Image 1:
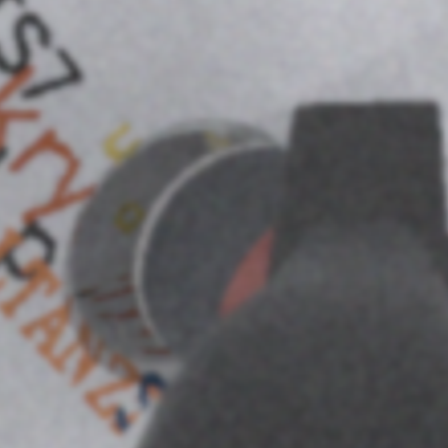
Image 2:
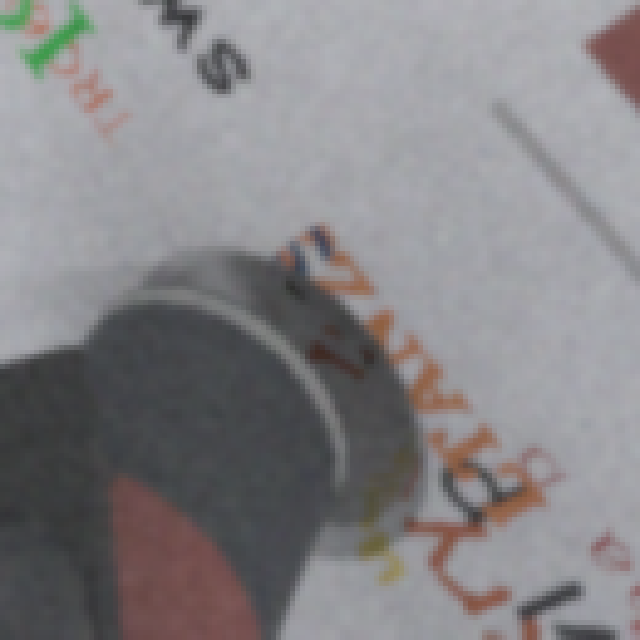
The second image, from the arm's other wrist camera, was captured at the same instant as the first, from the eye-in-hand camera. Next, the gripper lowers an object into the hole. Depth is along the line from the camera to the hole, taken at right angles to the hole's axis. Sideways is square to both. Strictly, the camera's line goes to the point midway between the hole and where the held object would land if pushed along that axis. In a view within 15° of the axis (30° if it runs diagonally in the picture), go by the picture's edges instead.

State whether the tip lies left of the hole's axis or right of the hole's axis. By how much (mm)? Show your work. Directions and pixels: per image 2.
Tip at (212, 405), hole at (270, 402)
Gap along the axis ≈ 2.5 mm
Pushed straight in, it lands at (224, 389)
Its miss has a component of 44.9 px left
Scale that way ≈ 11.62 px/mm
Offset = 44.9 / 11.62 = 3.9 mm
So: left, 3.9 mm

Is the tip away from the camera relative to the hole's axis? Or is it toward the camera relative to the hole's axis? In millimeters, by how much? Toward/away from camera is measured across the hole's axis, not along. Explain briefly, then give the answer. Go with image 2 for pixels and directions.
Image 2: tip at (212, 405), hole at (270, 402)
Image 1: tip at (244, 255), hole at (194, 254)
Let g be the gap along the axis, d the offset away from image 2's camera, and s the offset to the right in image 2
s ≈ -3.9 mm
In image 2 it looks 3.8 mm out along the axis: 0.73 g + 0.68 d + 0.01 s = 3.8
In image 1 it looks -2.9 mm across the axis (down is positive): -1.0 d - 0.02 s = -2.9
Solving: g = 2.5 mm, d = 3.0 mm
So: away, 3.0 mm
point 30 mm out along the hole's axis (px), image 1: (349, 355)
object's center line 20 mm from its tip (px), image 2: (127, 570)
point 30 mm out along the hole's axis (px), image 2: (101, 634)
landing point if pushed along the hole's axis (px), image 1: (232, 248)
